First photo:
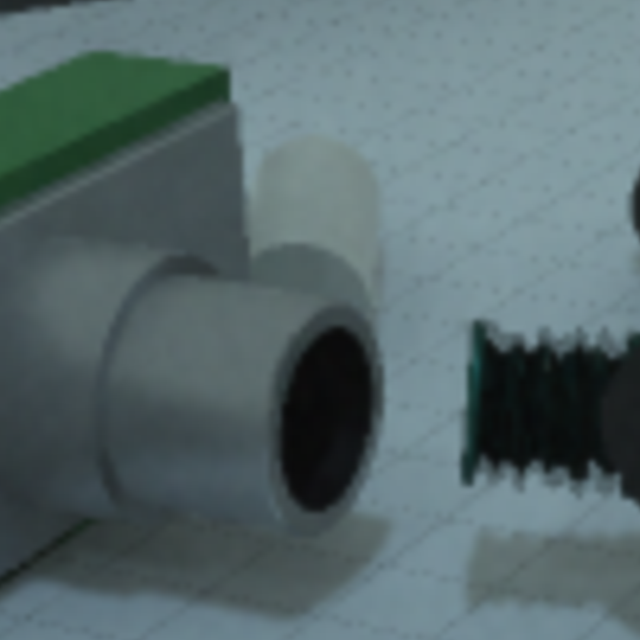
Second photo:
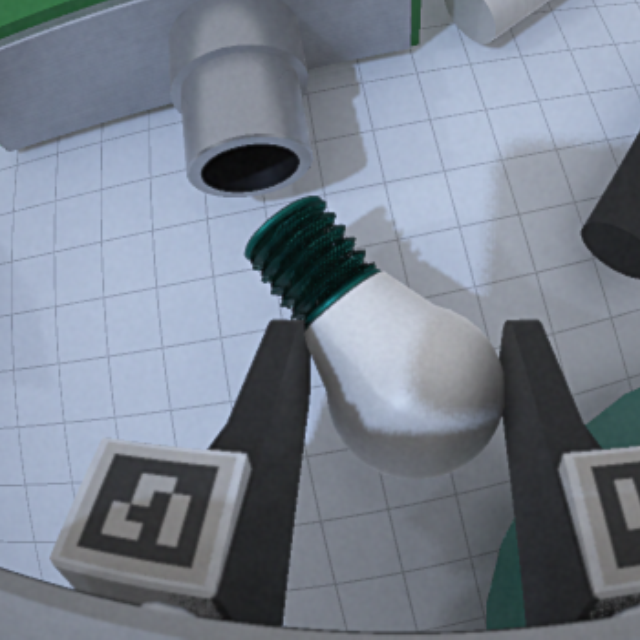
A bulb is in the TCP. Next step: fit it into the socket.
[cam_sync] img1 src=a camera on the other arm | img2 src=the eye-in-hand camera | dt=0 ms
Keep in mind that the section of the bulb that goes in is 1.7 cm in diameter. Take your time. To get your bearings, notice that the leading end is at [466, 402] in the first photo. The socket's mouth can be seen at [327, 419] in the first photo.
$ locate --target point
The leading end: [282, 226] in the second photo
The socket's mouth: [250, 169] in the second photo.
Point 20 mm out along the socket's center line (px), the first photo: [510, 452]
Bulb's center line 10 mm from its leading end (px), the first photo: [568, 410]
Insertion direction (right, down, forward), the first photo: [-0.91, -0.19, 0.38]
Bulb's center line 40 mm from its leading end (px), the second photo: [434, 413]
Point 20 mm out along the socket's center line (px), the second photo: [267, 273]
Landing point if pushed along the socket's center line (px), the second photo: [270, 158]
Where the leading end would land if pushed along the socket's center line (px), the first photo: [348, 382]
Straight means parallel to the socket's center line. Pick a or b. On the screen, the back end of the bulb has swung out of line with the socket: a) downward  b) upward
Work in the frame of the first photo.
b
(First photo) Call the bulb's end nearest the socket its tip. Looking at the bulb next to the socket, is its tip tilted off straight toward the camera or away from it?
Its tip is tilted off toward the camera.
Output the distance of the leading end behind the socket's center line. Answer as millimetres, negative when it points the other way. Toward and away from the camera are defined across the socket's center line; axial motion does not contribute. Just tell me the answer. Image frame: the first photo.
3
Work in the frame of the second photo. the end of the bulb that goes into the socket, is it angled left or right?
left
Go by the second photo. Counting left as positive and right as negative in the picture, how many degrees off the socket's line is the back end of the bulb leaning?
-27°
